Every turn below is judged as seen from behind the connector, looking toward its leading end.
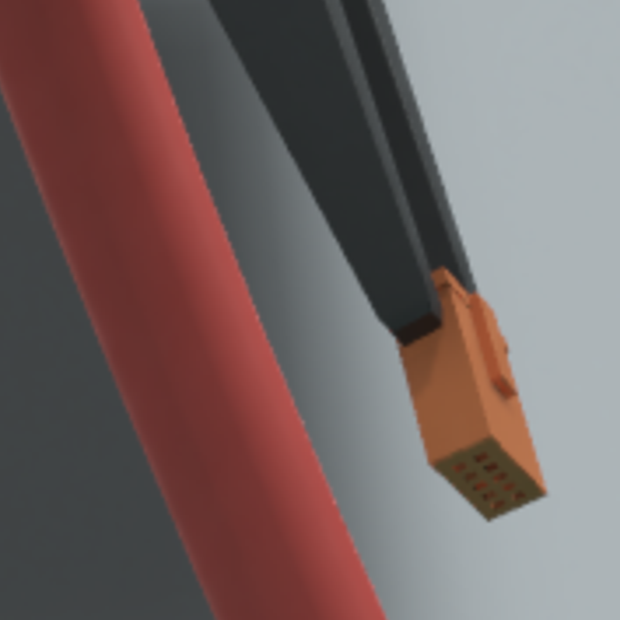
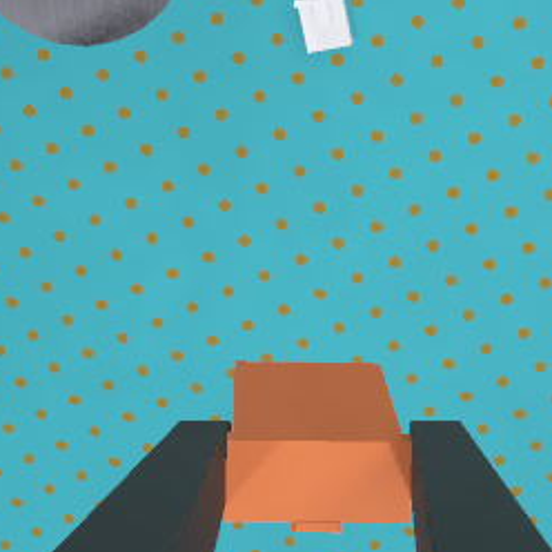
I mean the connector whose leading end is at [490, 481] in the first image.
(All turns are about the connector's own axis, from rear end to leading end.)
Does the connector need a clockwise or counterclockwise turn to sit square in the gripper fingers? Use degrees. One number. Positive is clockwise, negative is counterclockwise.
-3
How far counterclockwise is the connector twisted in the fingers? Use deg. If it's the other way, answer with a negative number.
-3
